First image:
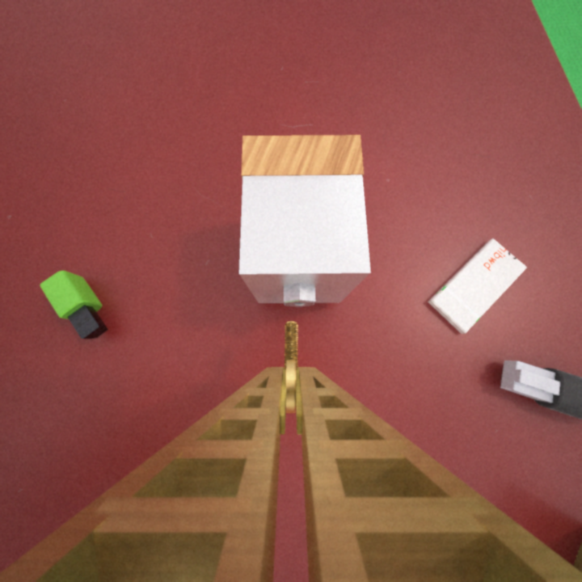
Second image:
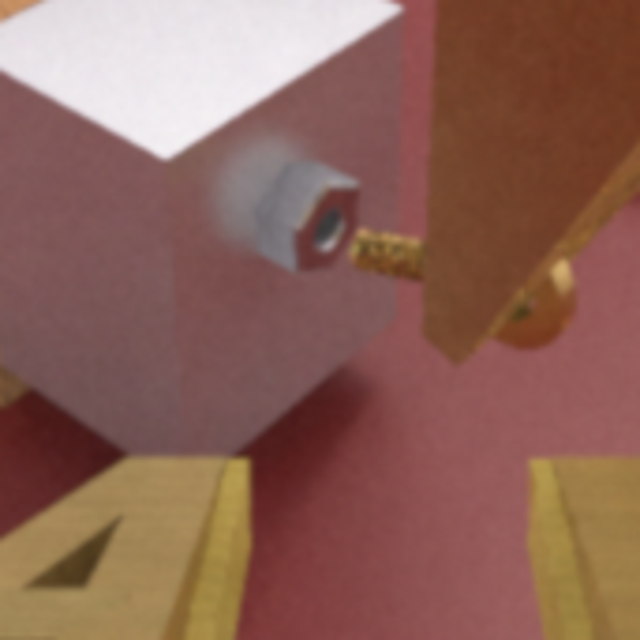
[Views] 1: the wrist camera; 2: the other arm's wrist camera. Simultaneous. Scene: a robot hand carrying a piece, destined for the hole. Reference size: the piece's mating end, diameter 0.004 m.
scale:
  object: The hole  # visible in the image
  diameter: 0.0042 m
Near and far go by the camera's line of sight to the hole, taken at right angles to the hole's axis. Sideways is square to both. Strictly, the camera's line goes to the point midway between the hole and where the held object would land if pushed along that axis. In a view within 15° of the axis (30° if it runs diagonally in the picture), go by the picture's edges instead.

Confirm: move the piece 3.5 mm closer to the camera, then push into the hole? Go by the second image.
Not yet. That move goes the wrong way. Swing the piece's back end 12° down in the image and 15° farther from the camera, pivoting on its tip. Move the piece 3.5 mm farther from the camera. Then push it straight in.
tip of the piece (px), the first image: [291, 323]
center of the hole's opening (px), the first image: [299, 304]
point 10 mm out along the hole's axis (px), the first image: [299, 335]
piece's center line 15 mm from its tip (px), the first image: [291, 373]
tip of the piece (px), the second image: [363, 250]
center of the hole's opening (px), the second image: [329, 228]
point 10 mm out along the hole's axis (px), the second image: [407, 269]
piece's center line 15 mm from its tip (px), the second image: [481, 273]
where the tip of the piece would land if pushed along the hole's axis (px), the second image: [312, 223]
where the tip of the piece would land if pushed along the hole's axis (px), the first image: [291, 302]
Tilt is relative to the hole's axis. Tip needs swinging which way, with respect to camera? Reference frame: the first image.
Toward the camera.
